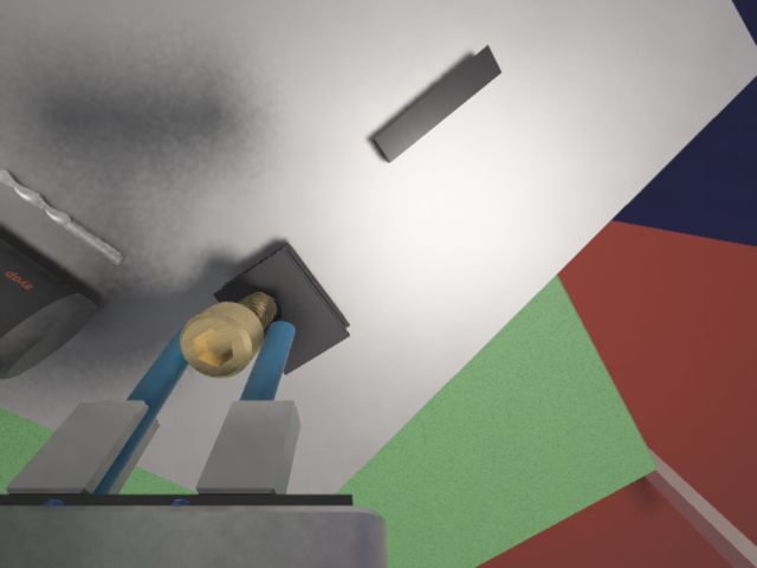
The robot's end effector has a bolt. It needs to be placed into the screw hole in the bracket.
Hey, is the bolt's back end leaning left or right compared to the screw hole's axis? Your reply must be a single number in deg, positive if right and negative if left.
-5
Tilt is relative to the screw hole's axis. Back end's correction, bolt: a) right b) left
a
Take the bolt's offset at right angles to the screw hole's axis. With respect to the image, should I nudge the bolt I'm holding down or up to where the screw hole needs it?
down
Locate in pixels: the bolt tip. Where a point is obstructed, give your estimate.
[260, 307]
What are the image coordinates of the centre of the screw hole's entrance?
[264, 310]
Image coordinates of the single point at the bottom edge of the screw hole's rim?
[266, 326]
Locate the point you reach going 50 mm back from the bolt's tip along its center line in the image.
[219, 343]
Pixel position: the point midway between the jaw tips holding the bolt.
[239, 327]
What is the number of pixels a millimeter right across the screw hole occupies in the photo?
1.6
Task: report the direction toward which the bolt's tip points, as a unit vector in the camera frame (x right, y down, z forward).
[0.00, -0.24, 0.97]
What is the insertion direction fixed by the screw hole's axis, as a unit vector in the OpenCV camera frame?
[-0.09, -0.33, 0.94]
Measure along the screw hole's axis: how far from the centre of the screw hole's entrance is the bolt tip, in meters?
0.0095 m
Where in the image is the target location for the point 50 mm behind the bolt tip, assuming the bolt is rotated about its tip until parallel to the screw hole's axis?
[231, 352]
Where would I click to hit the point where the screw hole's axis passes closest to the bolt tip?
[260, 317]
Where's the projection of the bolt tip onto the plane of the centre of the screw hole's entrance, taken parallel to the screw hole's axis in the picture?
[264, 301]
